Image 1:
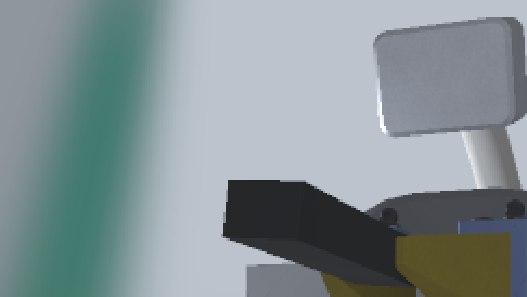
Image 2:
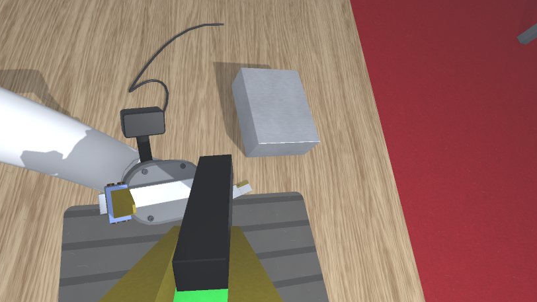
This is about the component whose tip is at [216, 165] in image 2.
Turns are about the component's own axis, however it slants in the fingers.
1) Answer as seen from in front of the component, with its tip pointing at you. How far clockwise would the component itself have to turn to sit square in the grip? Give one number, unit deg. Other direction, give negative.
-5
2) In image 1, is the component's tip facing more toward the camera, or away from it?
toward
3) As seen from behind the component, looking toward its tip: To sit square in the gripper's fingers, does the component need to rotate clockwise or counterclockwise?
clockwise
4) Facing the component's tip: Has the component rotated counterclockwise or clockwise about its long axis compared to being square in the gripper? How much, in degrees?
clockwise, 5°
